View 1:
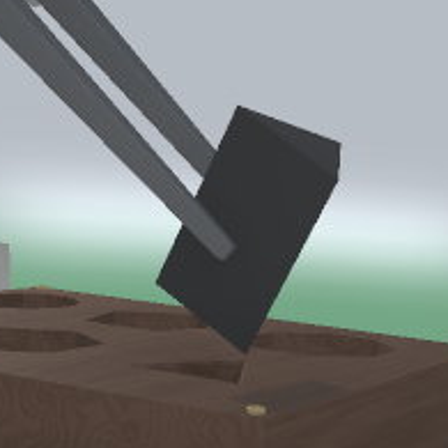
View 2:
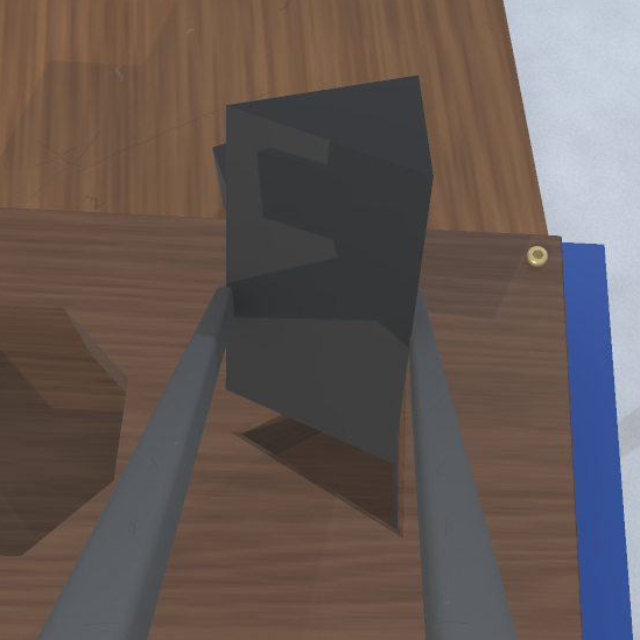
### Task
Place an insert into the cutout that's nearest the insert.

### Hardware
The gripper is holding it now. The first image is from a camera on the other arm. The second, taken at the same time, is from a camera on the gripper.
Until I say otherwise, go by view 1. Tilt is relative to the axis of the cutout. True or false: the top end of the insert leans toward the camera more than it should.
True
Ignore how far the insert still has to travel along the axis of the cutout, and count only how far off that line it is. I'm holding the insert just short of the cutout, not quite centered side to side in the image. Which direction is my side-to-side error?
Rightward.
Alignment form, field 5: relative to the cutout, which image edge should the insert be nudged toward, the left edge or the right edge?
Left edge
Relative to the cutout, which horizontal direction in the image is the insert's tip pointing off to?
Left
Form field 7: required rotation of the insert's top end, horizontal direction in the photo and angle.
Left, 23°
